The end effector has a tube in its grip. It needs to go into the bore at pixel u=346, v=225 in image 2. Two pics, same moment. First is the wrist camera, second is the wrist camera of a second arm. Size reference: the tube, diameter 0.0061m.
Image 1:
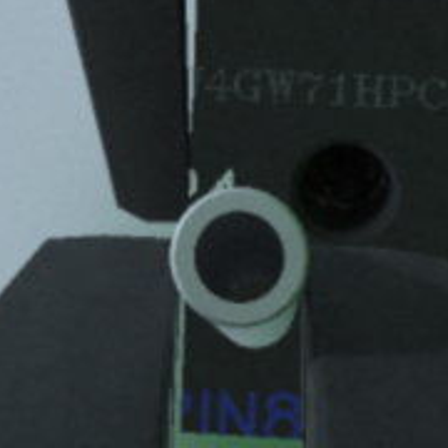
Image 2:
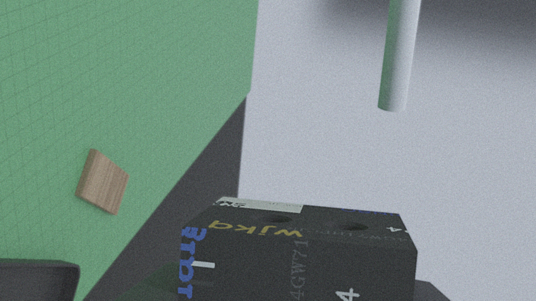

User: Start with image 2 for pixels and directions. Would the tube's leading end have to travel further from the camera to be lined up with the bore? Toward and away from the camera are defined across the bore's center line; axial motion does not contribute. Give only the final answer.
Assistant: No
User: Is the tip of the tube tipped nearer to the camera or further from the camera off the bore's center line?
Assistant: Further
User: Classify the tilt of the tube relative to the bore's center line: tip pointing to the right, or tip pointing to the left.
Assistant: Left
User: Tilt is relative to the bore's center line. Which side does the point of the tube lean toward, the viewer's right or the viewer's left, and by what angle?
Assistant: The viewer's left, 2°
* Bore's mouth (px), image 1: (345, 191)
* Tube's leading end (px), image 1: (254, 306)
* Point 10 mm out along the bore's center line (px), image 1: (348, 222)
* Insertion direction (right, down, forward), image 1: [0.09, -0.10, 0.99]
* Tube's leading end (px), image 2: (391, 107)
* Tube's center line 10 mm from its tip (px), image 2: (397, 63)
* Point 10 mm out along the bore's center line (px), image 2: (350, 181)
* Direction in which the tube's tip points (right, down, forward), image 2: [-0.04, 0.92, 0.39]
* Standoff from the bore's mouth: 27 mm
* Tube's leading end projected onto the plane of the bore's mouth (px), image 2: (380, 226)
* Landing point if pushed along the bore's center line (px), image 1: (256, 213)
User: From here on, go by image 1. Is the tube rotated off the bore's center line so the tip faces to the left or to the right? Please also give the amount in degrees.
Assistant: 1° left
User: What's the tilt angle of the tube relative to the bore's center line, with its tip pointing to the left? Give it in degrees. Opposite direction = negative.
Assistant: 1
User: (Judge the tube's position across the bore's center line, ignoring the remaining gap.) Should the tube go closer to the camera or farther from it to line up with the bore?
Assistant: Closer
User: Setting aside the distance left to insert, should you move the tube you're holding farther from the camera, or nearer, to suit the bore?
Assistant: Nearer
